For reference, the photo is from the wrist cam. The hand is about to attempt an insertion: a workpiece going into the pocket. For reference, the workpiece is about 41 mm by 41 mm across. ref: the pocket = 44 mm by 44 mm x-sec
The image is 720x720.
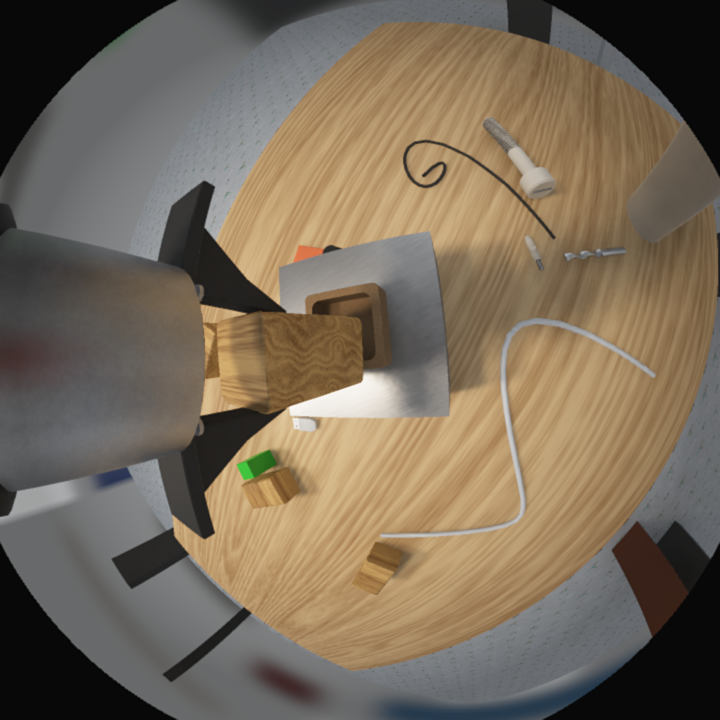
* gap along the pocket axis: 4 mm
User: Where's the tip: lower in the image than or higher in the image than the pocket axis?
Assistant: lower
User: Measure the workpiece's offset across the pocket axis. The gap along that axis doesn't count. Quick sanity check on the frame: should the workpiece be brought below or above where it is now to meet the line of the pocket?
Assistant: Above
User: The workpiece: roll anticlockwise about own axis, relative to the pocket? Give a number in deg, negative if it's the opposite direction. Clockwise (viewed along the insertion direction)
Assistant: -4
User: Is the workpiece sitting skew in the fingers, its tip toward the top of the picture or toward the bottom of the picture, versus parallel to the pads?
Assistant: up
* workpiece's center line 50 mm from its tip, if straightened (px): [289, 354]
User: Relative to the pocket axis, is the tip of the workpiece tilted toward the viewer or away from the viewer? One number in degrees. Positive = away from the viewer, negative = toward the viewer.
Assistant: -10
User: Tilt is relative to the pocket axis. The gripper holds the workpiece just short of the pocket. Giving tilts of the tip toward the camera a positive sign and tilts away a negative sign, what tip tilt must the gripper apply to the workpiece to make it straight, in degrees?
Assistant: -10°
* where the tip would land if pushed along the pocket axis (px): [338, 350]
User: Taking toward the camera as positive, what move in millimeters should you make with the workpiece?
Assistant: 2 mm
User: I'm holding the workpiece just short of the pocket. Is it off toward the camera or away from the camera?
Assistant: It's off away from the camera.
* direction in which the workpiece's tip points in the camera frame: [0.52, -0.10, 0.85]
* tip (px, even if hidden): [335, 351]
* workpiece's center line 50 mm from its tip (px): [276, 358]
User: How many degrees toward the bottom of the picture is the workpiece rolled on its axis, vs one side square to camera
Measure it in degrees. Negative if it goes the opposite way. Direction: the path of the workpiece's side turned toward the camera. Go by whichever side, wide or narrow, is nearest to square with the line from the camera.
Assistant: 5
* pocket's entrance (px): [341, 328]
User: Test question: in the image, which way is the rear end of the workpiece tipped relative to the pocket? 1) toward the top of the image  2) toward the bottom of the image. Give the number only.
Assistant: 2
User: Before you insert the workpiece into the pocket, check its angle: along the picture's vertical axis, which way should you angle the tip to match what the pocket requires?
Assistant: Down
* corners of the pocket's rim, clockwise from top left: [311, 302], [370, 291], [376, 359], [316, 364]
